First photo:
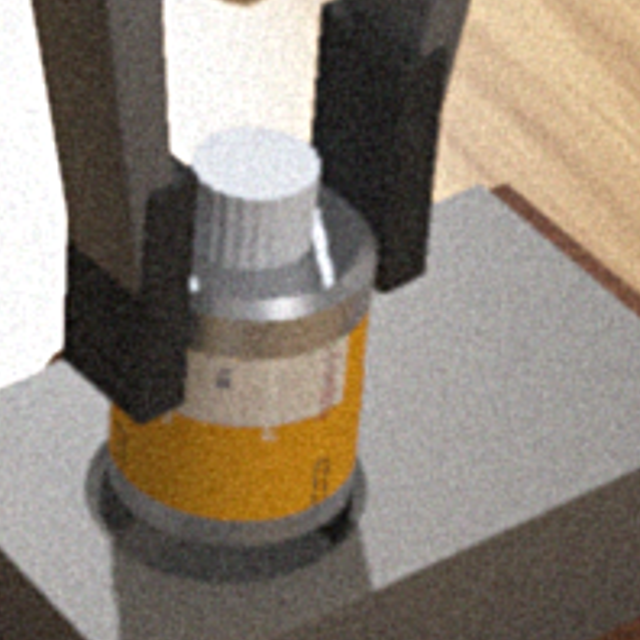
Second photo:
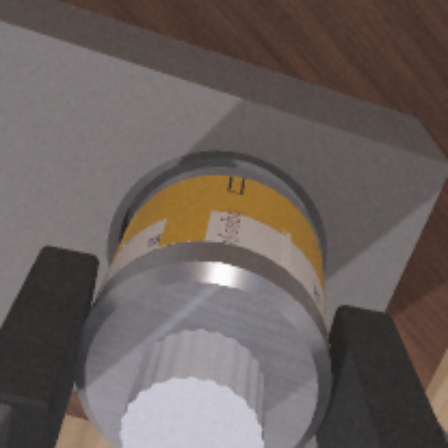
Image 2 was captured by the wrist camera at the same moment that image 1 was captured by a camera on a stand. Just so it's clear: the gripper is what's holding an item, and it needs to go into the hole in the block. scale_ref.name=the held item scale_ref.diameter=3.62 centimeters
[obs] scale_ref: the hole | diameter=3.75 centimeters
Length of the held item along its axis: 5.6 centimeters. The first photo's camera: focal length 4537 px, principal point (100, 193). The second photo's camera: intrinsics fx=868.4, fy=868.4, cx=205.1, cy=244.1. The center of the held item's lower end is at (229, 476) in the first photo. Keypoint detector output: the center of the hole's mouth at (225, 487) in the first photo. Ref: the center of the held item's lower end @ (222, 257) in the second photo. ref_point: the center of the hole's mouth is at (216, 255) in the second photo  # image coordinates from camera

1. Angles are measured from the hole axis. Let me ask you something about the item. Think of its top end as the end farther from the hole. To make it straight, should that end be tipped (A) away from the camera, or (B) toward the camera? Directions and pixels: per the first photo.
B
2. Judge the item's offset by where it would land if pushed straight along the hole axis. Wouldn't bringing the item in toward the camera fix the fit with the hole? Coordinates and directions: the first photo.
No
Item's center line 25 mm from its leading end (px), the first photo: (240, 340)
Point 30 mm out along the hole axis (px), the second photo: (214, 336)
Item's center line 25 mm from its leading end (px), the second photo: (211, 321)
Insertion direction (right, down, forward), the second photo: [0.02, -0.41, 0.91]
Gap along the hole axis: 3.6 mm
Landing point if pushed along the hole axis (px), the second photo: (222, 249)
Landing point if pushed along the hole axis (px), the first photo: (228, 495)
